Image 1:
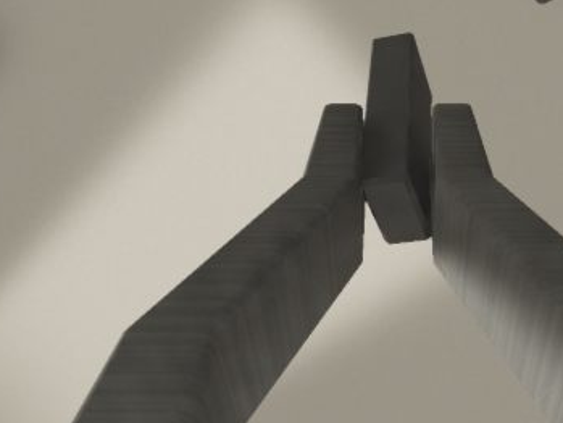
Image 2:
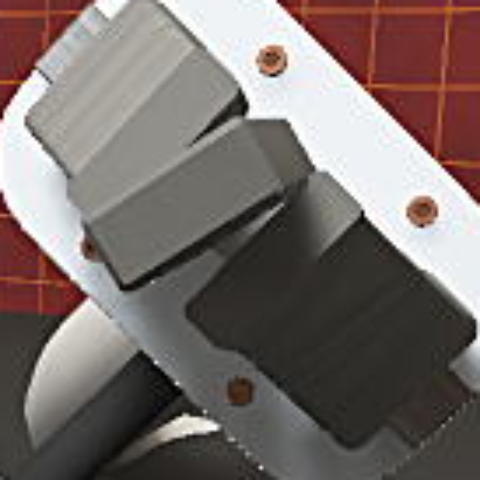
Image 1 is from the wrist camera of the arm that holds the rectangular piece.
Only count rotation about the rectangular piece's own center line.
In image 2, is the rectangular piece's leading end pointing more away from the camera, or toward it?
Toward

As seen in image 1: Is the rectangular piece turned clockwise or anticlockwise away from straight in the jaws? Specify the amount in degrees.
Anticlockwise, 14 degrees

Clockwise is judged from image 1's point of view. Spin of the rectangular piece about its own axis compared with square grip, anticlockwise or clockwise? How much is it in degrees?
Anticlockwise, 14 degrees
